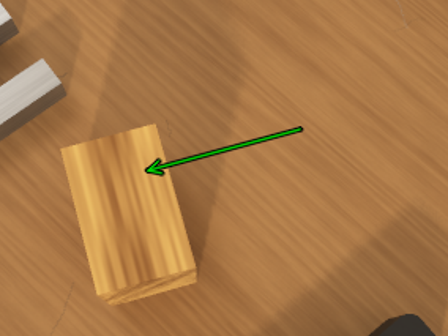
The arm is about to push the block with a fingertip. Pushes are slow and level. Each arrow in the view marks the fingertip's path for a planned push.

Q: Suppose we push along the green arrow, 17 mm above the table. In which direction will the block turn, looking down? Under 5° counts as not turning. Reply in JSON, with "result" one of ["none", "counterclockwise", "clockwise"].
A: {"result": "counterclockwise"}
